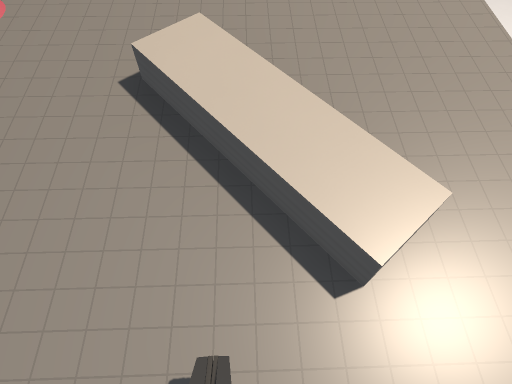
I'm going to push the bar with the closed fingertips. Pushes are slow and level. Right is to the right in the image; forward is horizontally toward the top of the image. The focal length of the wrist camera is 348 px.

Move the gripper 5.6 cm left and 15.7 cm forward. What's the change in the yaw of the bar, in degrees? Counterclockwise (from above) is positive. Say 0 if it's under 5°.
0
